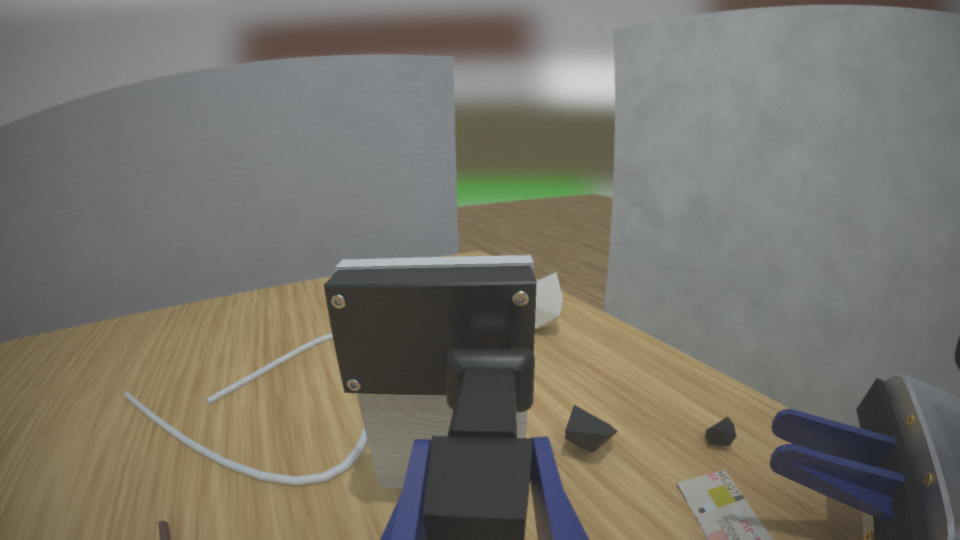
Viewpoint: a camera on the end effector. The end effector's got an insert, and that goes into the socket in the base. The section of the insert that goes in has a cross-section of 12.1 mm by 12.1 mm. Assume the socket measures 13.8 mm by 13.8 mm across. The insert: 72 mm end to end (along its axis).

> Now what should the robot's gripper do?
Tilt the insert's tail end 4° to the right and 7° away from the viewer, pivoting on its tip. Move the insert 2.0 mm away from the viewer. Then push it straight in.
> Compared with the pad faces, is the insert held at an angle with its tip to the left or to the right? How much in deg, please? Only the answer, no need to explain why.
4° right
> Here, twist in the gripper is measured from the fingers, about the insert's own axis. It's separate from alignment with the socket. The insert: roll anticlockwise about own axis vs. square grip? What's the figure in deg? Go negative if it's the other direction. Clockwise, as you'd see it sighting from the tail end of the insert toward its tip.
0
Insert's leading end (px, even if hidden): (491,364)
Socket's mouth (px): (490,356)
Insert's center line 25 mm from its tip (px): (487,402)
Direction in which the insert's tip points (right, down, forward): [0.07, -0.21, 0.97]
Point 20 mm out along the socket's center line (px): (492,389)
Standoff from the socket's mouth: 8.7 mm
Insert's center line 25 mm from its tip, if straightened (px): (494,411)
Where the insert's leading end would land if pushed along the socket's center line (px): (490,351)
